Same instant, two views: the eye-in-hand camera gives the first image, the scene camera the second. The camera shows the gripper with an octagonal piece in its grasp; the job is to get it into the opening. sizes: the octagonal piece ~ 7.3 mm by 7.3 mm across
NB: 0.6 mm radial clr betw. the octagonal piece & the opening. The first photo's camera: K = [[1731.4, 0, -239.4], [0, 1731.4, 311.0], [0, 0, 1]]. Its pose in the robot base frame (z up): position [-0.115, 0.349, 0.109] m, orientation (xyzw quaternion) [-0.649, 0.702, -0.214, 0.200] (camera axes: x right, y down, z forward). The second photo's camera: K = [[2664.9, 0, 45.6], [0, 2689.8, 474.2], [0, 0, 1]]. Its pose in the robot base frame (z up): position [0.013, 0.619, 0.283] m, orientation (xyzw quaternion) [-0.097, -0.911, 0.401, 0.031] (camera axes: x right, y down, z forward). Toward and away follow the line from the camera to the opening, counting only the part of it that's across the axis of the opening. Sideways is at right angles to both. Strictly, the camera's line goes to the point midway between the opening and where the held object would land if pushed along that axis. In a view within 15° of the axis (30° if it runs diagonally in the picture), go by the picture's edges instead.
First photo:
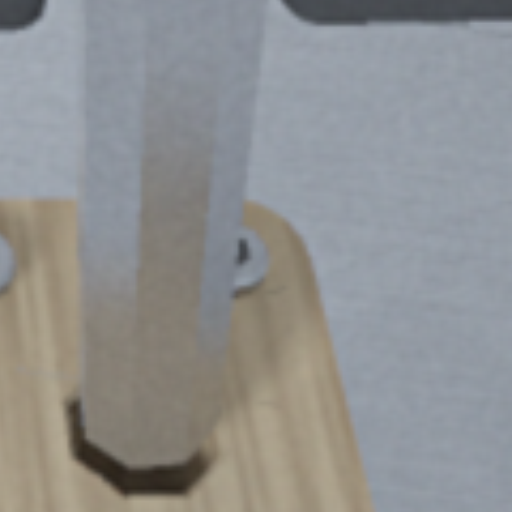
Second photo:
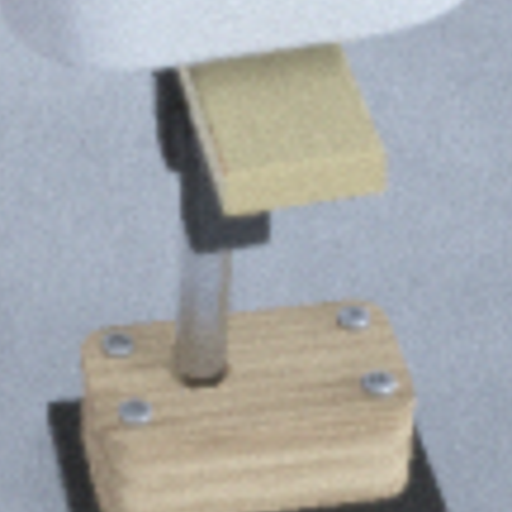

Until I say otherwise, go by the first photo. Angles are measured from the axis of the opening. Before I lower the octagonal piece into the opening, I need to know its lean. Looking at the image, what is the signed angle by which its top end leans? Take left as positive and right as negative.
8°

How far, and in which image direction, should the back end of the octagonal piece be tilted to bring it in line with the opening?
8° to the right

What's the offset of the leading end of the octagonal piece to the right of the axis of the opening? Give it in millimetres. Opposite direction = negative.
0

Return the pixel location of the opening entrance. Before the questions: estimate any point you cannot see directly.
[145, 426]

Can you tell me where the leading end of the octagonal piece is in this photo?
[147, 409]

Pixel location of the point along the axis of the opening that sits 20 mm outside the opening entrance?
[219, 217]

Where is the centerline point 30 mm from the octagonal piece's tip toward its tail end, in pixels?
[166, 49]

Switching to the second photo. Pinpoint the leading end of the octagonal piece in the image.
[199, 359]

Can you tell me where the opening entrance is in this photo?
[199, 368]

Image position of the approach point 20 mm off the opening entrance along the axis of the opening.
[201, 262]

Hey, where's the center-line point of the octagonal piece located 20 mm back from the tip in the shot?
[204, 266]

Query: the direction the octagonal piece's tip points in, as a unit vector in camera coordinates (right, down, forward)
[0.01, 0.63, 0.78]

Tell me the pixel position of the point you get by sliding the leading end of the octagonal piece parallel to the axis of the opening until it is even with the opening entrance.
[199, 369]

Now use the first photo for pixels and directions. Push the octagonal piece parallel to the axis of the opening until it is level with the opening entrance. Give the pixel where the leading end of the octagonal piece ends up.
[141, 427]
